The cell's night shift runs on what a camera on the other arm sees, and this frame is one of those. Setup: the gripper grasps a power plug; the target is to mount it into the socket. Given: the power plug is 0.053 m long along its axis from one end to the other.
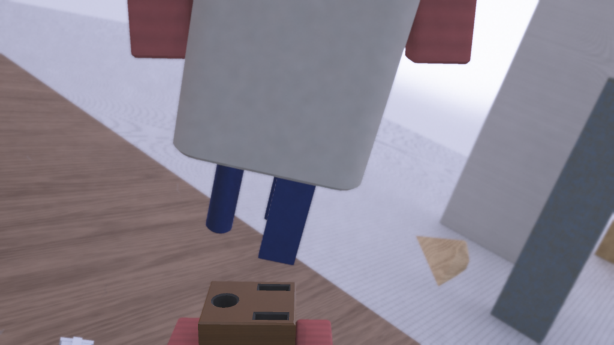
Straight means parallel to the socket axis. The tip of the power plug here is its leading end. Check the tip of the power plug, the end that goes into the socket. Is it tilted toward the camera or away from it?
Away from it

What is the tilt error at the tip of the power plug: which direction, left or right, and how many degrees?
Left, 11°

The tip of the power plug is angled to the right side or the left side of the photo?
It is angled to the left side.

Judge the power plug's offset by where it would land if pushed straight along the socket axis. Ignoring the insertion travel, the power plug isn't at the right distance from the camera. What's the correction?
Move it farther from the camera.

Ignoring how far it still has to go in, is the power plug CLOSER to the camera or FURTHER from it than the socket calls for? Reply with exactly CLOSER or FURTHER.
CLOSER
